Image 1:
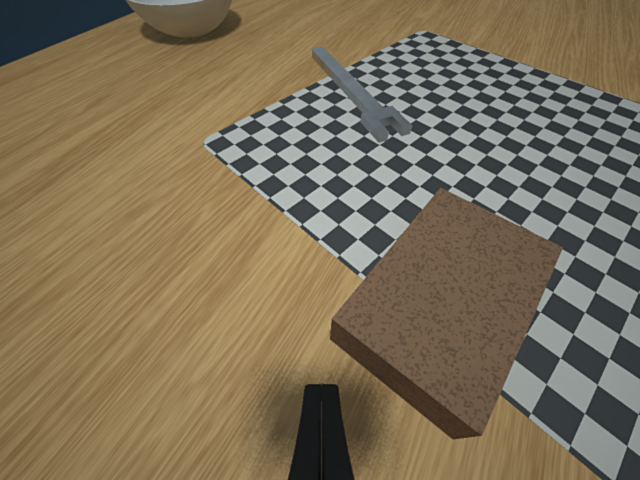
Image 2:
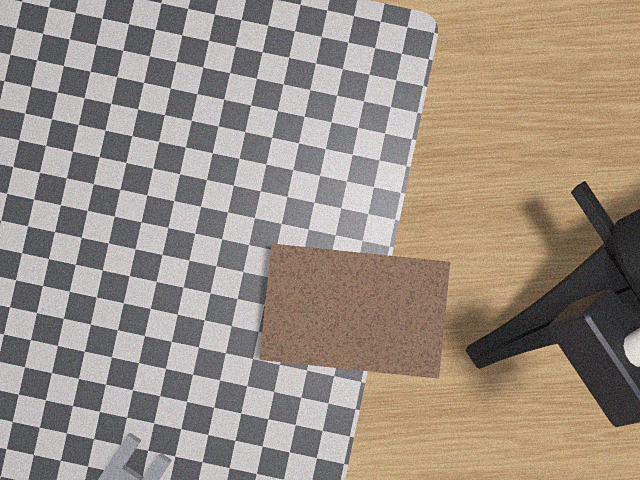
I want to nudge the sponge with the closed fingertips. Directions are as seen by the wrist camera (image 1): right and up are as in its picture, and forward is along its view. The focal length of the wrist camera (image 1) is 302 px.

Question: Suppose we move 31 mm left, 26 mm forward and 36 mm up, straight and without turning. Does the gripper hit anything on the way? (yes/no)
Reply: no
